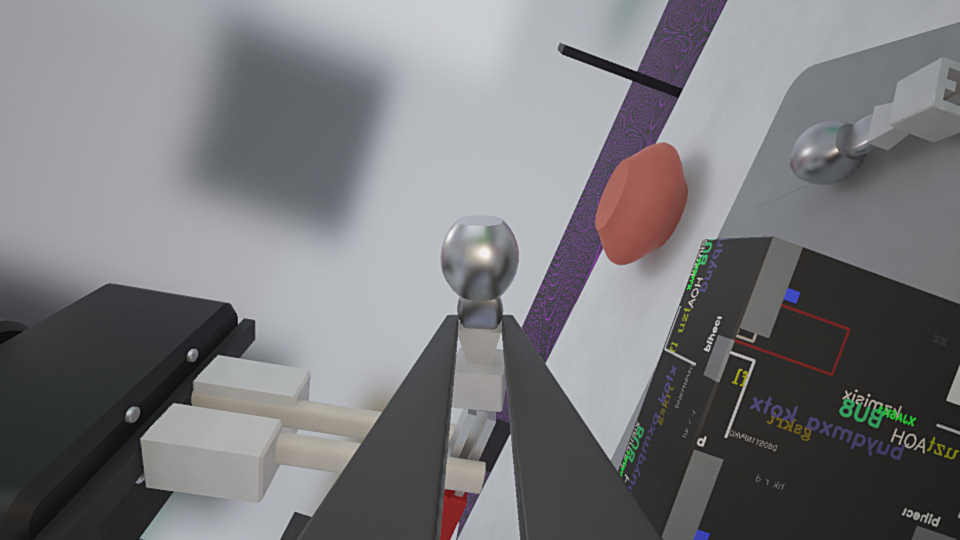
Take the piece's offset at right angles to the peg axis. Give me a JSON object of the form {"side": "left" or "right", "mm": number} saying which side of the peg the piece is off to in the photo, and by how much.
{"side": "left", "mm": 2.4}

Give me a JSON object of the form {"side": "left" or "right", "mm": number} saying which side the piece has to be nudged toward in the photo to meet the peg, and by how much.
{"side": "right", "mm": 2.4}

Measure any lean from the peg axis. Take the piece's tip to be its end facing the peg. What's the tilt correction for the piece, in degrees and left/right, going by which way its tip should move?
19° left

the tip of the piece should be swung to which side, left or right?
left

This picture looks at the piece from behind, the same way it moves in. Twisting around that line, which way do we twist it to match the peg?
Counterclockwise.

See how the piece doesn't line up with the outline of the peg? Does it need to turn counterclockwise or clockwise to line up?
counterclockwise

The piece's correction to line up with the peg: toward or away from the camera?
Away

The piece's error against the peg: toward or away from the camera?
Toward

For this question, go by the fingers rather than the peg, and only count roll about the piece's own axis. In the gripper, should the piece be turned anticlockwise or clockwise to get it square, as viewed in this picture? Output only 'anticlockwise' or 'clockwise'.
anticlockwise
